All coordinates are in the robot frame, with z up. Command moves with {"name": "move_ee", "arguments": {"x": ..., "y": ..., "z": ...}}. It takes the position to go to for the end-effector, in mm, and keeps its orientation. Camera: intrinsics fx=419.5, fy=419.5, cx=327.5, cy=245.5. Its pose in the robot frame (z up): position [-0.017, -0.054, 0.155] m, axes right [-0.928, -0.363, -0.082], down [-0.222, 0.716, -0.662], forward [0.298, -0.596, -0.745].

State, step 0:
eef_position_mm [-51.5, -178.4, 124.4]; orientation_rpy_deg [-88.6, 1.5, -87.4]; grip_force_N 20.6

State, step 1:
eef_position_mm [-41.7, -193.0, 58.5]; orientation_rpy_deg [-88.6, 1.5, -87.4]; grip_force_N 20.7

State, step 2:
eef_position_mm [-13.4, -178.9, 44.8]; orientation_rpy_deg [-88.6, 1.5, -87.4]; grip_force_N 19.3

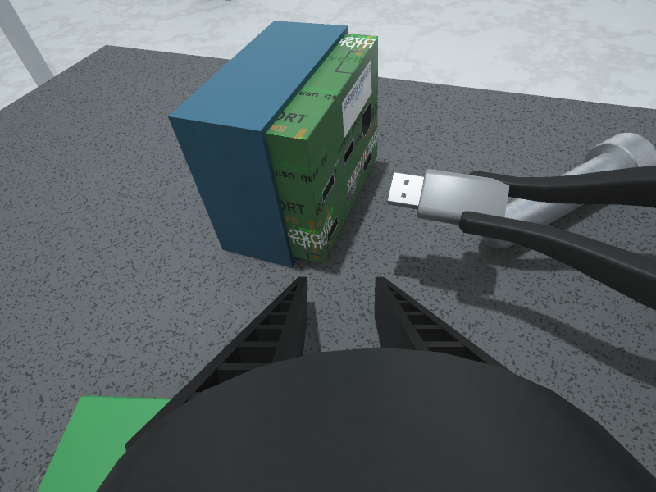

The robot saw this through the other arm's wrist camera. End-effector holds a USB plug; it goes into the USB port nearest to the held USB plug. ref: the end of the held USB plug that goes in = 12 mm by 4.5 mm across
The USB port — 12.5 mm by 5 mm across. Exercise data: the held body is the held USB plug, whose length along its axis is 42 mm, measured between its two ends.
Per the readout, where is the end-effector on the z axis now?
44.8 mm
